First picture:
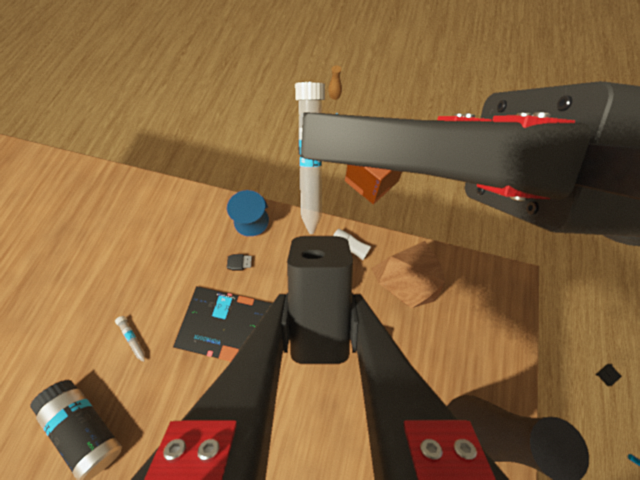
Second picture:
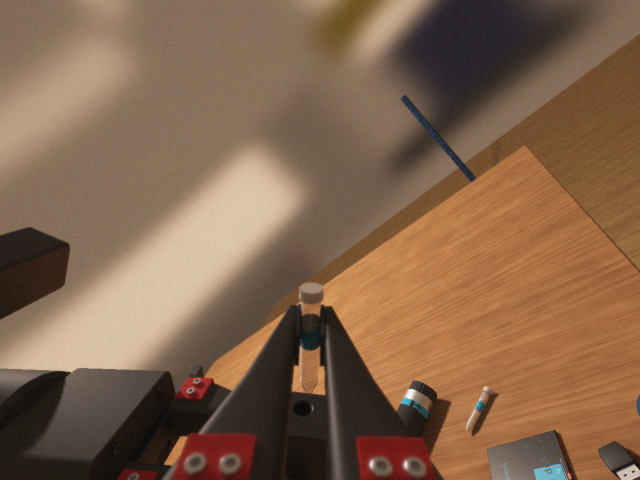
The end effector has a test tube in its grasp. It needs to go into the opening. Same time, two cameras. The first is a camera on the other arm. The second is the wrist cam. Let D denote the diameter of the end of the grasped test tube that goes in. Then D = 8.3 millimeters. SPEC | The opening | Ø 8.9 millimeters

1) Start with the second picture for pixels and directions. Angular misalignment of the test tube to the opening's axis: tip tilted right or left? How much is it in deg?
0°

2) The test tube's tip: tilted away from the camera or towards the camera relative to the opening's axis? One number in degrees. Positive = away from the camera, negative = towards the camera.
0

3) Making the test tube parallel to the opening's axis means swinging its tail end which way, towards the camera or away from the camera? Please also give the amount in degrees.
0°

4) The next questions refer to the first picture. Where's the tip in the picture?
[311, 233]

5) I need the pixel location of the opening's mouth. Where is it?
[312, 254]

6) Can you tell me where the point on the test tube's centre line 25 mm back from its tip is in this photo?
[311, 171]

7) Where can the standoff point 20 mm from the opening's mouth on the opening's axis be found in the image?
[312, 206]

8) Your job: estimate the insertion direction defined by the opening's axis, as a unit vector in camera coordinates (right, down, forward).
[0.00, 0.94, 0.35]

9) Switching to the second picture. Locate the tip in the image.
[308, 394]

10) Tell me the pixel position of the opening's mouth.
[302, 408]

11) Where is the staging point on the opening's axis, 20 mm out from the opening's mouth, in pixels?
[303, 373]

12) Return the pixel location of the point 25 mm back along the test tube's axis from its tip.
[309, 349]

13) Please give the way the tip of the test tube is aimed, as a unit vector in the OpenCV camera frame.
[-0.03, 0.95, 0.31]

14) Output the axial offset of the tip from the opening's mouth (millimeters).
8.3

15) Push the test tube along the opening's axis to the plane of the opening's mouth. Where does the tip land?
[308, 407]

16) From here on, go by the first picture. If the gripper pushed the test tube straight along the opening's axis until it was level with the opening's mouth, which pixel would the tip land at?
[311, 251]
